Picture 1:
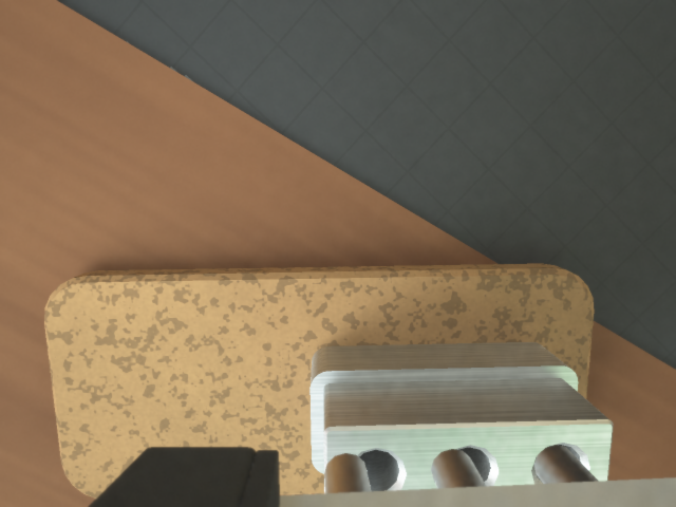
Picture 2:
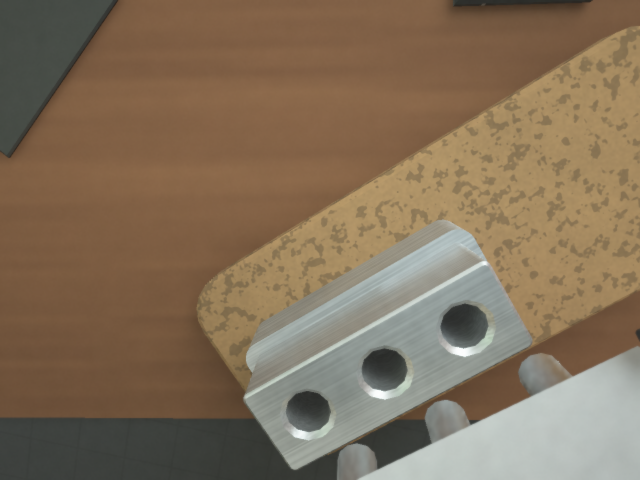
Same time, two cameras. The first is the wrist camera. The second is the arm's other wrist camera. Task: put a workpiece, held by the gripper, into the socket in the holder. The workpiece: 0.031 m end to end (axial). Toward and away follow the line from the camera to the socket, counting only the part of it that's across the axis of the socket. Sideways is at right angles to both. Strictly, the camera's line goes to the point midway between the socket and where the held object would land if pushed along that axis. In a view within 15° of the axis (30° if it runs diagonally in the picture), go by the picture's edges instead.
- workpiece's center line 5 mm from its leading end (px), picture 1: (466, 498)
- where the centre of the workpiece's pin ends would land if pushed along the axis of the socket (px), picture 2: (432, 389)
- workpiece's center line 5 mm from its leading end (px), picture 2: (455, 445)
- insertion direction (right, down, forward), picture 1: [-0.03, -0.17, 0.98]
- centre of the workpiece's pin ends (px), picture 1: (451, 468)
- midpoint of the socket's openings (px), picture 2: (384, 372)

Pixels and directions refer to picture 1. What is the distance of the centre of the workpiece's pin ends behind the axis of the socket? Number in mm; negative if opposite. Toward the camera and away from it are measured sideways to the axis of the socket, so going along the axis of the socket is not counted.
-6.6

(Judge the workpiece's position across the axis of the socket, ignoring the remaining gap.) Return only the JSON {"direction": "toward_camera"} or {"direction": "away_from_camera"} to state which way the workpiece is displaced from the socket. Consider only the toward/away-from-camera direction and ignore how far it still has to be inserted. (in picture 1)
{"direction": "toward_camera"}
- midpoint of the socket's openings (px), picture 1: (469, 472)

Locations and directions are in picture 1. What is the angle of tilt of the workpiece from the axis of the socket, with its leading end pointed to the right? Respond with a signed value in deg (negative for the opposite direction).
-2

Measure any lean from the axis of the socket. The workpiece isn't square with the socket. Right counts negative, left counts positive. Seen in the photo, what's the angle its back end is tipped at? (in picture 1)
-2°
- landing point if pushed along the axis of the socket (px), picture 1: (437, 435)
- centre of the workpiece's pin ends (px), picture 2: (445, 418)

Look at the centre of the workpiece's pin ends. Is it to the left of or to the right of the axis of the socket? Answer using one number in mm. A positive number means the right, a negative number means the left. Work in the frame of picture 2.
5.3
